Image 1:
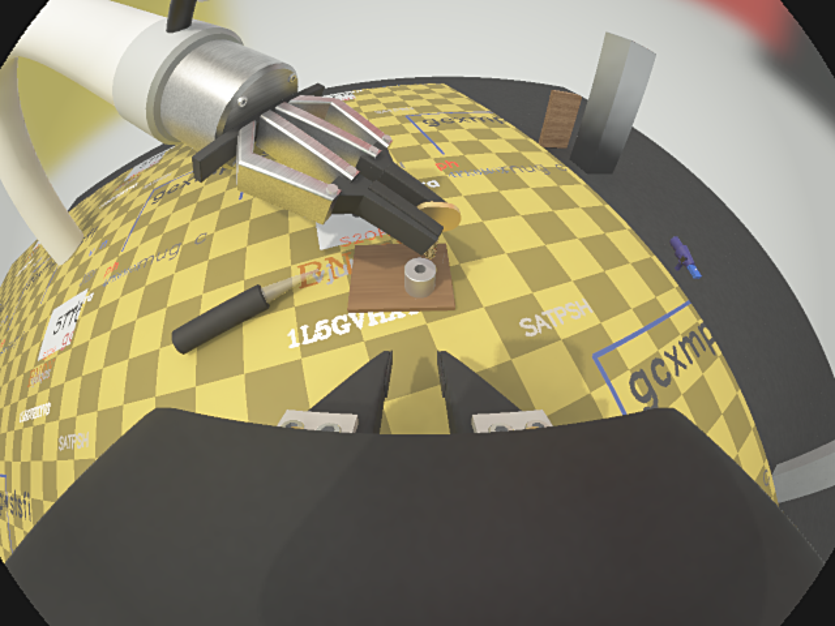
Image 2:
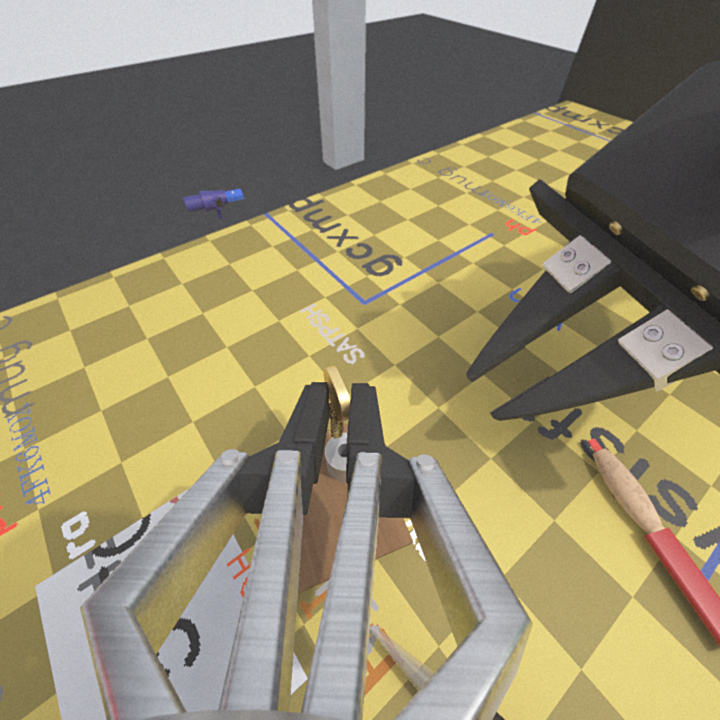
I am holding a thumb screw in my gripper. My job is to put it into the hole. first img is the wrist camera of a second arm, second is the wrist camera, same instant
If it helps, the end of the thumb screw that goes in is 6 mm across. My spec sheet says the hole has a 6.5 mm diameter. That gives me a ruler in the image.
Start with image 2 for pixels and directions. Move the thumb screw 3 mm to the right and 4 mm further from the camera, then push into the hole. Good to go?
No. That move goes the wrong way. Tilt the thumb screw's top 3° to the left and 5° nearer to the camera, pivoting on its tip. Shift the thumb screw 3 mm to the right and 4 mm nearer to the camera. Then slide it straight in.
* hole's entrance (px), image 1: [420, 268]
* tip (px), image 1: [429, 254]
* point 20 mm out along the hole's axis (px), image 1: [421, 242]
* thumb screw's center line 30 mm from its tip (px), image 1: [438, 212]
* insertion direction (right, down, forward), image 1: [-0.01, 0.55, 0.84]
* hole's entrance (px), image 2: [345, 450]
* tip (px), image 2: [336, 433]
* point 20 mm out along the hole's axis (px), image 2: [343, 429]
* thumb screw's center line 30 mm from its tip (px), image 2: [336, 389]
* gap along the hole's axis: 9 mm
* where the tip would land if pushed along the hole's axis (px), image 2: [337, 442]
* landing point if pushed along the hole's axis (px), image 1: [428, 266]
